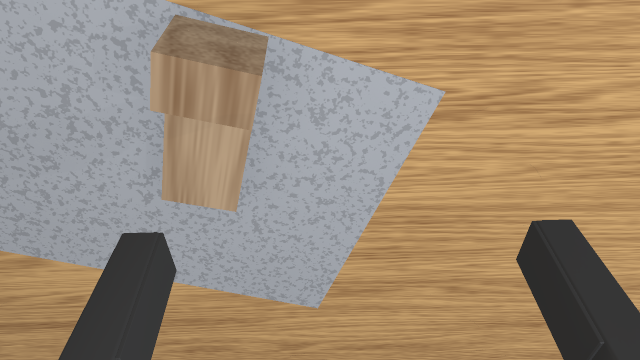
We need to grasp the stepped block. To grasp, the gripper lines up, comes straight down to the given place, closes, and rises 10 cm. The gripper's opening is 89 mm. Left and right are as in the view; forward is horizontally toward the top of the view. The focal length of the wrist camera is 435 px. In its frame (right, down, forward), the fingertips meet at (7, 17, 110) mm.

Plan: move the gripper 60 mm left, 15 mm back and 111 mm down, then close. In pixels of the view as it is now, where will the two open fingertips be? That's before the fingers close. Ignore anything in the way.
(105, 92) and (295, 87)

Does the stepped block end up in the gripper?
Yes

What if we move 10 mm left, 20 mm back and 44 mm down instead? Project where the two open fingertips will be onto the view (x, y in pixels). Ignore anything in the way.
(185, 195) and (432, 187)

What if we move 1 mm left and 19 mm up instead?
(143, 320) and (551, 307)
